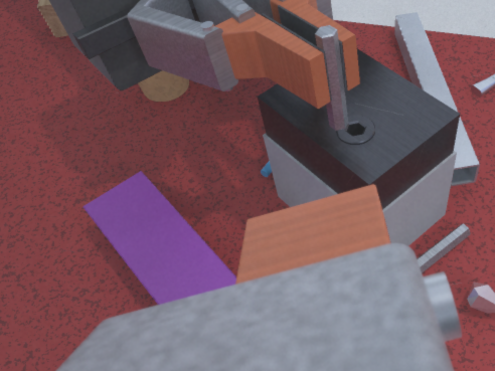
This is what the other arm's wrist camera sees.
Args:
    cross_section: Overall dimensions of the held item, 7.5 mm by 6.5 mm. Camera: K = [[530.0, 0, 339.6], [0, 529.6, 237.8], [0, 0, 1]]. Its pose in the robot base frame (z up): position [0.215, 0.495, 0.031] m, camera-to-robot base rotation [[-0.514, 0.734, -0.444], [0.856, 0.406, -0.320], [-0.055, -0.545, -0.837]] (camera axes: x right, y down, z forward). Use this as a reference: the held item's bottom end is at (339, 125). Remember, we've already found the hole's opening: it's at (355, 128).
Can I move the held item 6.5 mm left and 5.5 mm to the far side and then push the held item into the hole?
Not yet. That move goes the wrong way. Swing the held item's rear end 2.8 degrees right and 4.9 degrees to the near side, pivoting on its bottom. Turn it 2.9 degrees counterclockwise, as seen from its rear end. Move the held item 6.5 mm right and 5.5 mm to the far side. Then guide it straight in.

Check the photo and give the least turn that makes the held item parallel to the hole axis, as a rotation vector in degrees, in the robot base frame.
[-5, 3, 0]

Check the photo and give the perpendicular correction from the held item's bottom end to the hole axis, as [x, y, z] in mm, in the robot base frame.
[-8.2, 2.4, 0.0]

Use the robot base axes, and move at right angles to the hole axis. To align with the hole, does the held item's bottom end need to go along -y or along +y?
+y
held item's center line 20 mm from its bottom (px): (333, 81)
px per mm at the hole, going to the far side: 1.8
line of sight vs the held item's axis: 50.2 degrees
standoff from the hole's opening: 7.8 mm
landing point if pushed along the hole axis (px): (340, 139)
